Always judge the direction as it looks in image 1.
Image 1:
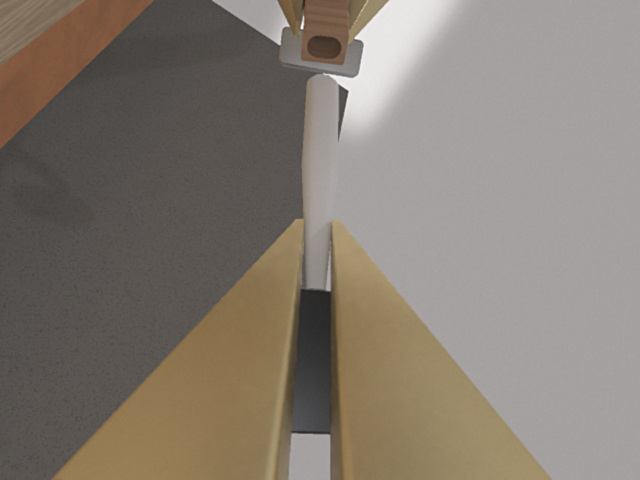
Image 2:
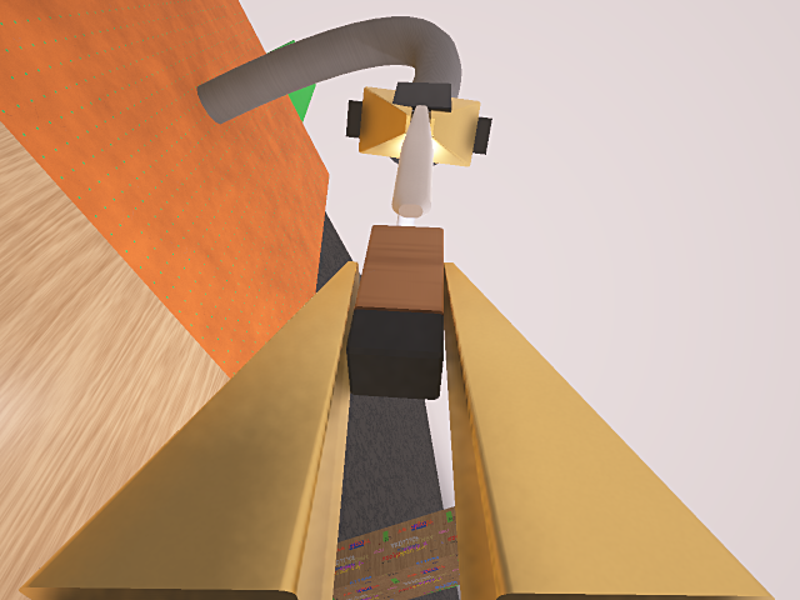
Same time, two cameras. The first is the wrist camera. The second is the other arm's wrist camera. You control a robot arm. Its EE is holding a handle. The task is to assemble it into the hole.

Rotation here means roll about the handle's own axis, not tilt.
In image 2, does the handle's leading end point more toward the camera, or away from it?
toward
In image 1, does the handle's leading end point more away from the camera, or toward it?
away
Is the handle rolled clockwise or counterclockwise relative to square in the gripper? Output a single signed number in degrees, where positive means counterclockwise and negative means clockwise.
-5
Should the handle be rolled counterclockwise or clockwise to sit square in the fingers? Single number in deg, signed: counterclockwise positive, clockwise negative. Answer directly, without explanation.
5
